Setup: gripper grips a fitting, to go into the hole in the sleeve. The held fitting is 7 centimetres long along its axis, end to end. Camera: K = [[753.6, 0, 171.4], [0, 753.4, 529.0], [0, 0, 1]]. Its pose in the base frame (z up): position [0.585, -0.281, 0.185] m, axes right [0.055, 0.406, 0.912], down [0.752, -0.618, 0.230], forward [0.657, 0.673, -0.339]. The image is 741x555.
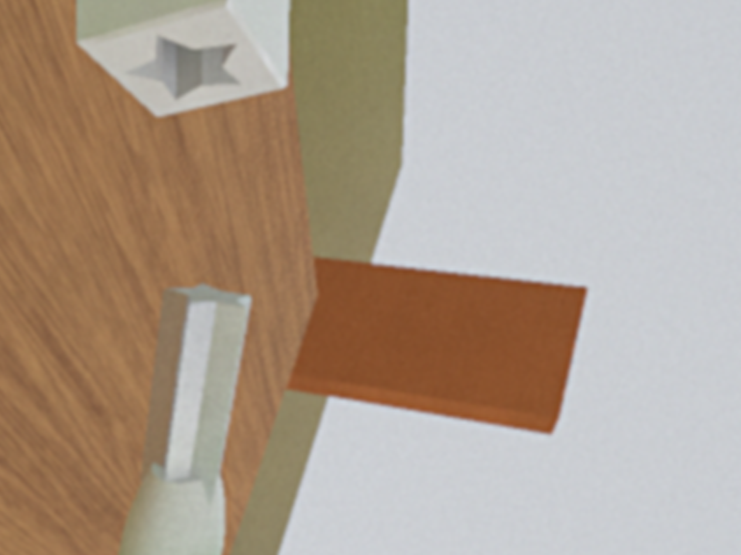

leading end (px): (211, 295)
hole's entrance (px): (187, 68)
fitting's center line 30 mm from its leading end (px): (173, 539)
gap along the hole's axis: 20.5 mm
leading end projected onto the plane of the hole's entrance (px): (213, 89)
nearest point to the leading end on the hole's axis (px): (185, 285)
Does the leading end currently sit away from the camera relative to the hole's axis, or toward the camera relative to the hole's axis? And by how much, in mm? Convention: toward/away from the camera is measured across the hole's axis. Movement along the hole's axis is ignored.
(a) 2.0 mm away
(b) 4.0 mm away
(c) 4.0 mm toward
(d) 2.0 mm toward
b
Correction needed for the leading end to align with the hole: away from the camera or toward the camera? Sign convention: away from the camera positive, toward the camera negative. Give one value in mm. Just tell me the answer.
-4.0
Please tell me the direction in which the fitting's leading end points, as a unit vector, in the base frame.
[-0.97, 0.24, 0.09]
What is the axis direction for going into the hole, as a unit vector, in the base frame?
[-0.80, 0.57, -0.20]
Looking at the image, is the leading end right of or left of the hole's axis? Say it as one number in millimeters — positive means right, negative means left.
2.7
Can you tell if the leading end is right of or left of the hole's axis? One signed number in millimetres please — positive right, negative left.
2.7
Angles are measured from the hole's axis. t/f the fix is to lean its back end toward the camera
true
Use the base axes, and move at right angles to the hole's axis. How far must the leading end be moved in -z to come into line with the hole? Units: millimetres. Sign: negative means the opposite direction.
1.2
